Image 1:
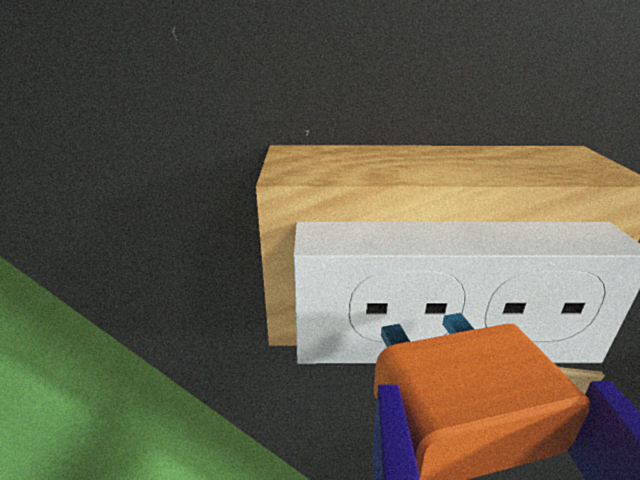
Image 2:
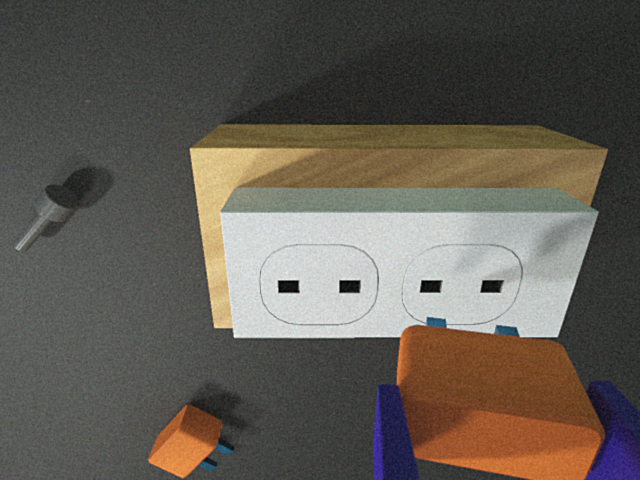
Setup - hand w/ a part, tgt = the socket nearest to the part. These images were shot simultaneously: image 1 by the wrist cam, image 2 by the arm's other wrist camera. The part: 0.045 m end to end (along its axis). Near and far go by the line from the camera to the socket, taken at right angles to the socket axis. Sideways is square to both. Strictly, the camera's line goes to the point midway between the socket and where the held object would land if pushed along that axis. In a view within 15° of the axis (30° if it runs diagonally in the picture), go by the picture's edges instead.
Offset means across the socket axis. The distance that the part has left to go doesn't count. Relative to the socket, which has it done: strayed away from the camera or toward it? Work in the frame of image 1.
toward

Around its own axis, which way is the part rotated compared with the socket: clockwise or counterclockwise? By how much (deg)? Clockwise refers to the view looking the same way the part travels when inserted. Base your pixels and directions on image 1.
Counterclockwise, 1°

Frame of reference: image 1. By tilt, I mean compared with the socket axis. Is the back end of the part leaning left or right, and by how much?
Right, 12°

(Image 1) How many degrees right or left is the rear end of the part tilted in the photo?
12° right.

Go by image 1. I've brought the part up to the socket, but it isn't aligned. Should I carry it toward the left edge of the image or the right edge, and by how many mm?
The left edge, 3.2 mm

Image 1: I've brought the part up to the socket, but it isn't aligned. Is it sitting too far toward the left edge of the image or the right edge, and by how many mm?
The right edge, 3.2 mm

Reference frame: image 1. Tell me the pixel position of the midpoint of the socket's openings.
[406, 308]

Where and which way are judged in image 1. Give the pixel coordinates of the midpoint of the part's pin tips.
[420, 322]

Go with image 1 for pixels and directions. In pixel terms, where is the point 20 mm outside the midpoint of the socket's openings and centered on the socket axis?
[418, 348]

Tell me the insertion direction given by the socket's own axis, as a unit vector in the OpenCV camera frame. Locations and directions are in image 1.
[-0.01, -0.50, 0.86]

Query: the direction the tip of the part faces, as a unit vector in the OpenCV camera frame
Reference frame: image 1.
[-0.23, -0.48, 0.85]

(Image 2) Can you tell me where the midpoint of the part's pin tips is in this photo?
[469, 325]

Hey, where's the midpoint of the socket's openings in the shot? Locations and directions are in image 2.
[461, 286]

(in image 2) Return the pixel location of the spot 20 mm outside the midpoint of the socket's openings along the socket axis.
[482, 320]

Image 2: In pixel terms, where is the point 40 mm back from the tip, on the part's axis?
[488, 426]

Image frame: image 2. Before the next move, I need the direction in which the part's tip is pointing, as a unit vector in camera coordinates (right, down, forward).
[0.21, -0.43, 0.88]

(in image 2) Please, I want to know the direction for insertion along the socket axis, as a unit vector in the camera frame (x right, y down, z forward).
[-0.01, -0.43, 0.90]

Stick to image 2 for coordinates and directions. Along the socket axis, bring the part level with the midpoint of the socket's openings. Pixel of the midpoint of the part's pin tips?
[455, 300]

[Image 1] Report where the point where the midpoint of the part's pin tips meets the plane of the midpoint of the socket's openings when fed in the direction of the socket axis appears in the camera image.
[411, 295]

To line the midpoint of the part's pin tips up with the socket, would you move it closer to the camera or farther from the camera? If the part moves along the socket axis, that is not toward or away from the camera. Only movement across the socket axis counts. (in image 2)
Closer

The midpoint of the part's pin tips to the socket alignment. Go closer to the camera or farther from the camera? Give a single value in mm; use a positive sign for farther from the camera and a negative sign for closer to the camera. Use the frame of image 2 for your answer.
-4.5

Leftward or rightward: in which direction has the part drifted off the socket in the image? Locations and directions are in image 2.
Leftward

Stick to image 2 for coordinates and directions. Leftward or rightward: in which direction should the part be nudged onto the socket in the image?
Rightward
